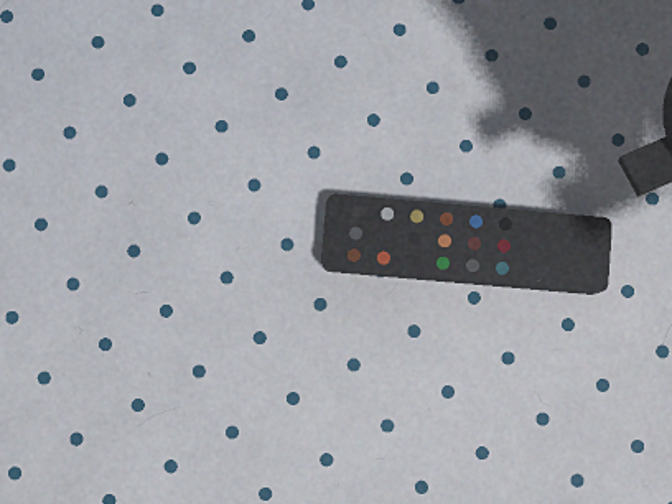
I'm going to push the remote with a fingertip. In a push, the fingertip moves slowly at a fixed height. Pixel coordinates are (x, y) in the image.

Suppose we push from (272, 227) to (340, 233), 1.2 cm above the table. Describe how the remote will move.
It slides along with almost no turn.

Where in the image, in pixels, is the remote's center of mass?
(465, 244)

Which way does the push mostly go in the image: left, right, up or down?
right
